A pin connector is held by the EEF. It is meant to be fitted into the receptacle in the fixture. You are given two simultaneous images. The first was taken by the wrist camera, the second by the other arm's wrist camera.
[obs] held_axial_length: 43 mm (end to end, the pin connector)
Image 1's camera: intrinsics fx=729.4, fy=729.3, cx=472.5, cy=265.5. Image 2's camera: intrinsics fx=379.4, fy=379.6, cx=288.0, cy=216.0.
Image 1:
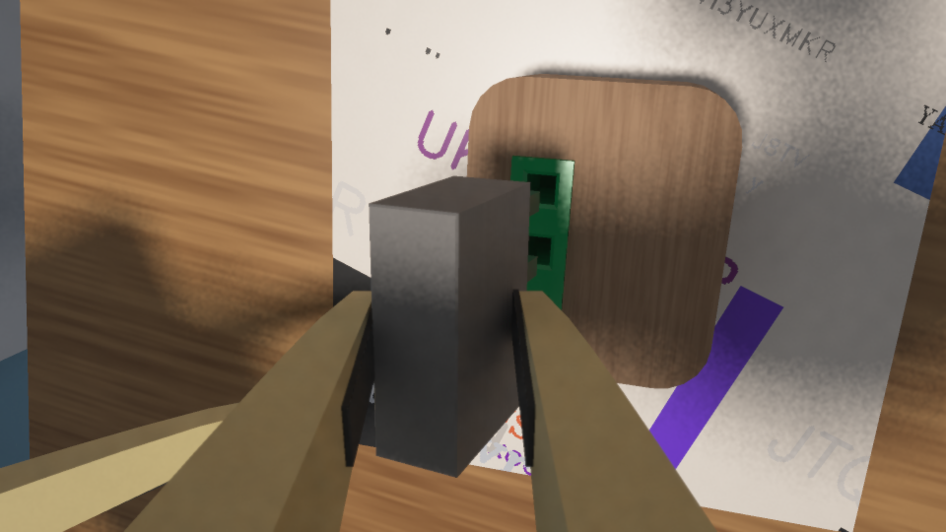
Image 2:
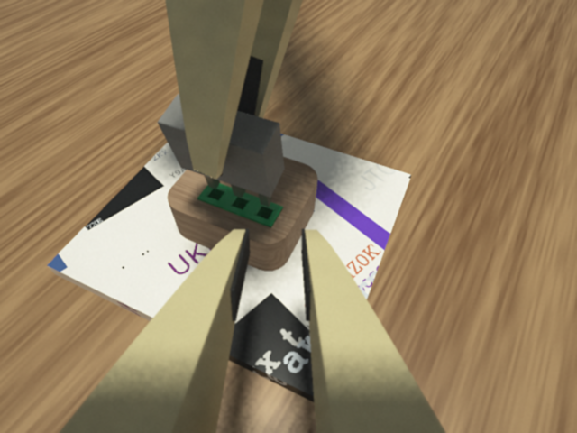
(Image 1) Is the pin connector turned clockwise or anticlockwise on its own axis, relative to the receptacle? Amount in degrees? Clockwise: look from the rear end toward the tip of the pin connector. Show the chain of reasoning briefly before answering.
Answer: Across its tip, its midline runs from (525, 334) to (530, 190)
Matched to the receptacle, that would run from (522, 333) to (532, 190)
So it's rolled about 2° anticlockwise
Final answer: Anticlockwise, 2°
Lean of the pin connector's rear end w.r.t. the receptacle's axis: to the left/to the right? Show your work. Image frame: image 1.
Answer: Tip at (527, 264)
30 mm back along its center line: (456, 314)
If it were straight, that would be at (491, 319)
The difference has a component of 36.6 px to the left
At about 6.61 px/mm, that's 36.6 / 6.61 = 5.5 mm
Its rear end leans asin(5.5 / 30) = 11° that way, so its tip points to the right
Final answer: Left
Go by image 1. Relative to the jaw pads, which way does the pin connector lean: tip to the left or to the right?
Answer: Right
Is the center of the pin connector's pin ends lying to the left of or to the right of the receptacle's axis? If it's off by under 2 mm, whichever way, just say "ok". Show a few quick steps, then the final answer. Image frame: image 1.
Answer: Tip at (527, 264), receptacle at (535, 251)
Gap along the axis ≈ 6.6 mm
Pushed straight in, it lands at (533, 255)
Its miss has a component of 1.8 px to the left
Scale that way ≈ 5.15 px/mm
Offset = 1.8 / 5.15 = 0.3 mm
Final answer: ok
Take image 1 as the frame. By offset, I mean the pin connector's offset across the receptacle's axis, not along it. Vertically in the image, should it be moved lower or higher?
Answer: Higher
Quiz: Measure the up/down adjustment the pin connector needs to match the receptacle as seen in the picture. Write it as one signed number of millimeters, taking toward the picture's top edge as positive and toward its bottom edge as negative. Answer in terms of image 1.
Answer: +0.8 mm
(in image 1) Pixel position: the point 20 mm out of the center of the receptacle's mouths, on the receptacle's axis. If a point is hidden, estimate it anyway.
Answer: (515, 281)
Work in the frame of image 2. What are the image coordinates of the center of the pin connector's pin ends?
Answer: (240, 193)
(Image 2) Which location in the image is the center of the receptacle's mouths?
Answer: (239, 202)
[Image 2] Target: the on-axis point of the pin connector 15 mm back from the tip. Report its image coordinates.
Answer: (233, 172)
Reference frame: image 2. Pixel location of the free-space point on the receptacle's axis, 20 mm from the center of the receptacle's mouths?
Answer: (235, 169)
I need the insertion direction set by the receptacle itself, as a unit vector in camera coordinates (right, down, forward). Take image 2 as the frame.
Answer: [-0.02, 0.61, 0.79]
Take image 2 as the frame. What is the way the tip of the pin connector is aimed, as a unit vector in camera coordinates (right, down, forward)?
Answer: [0.05, 0.47, 0.88]
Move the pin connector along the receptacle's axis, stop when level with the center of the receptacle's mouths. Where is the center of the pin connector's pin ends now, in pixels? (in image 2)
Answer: (241, 203)
